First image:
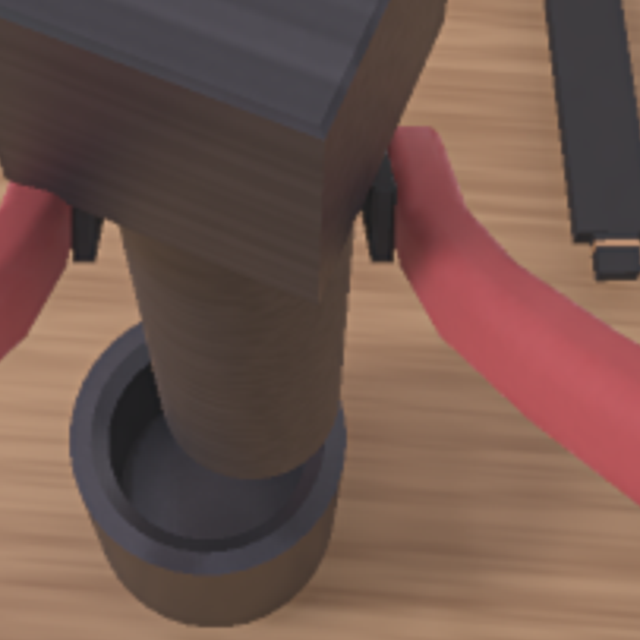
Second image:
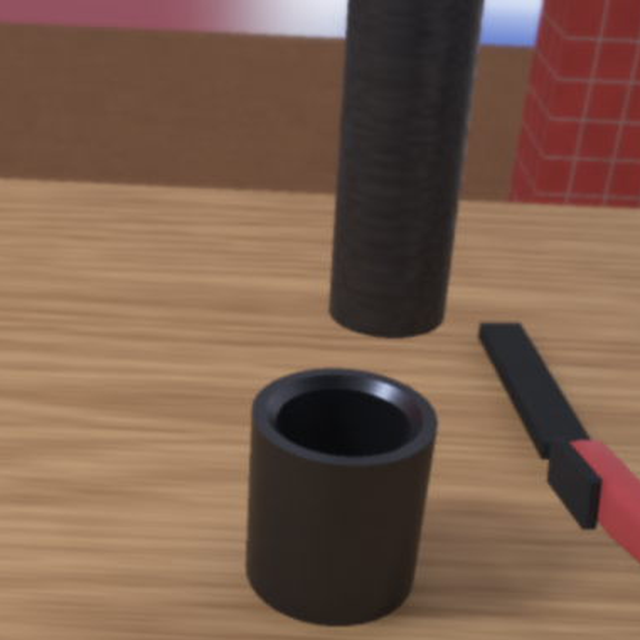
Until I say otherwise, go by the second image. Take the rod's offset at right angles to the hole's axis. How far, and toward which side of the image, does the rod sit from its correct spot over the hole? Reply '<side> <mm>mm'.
right 6mm
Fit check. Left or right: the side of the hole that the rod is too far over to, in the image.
Right
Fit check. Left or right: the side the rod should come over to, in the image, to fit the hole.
Left
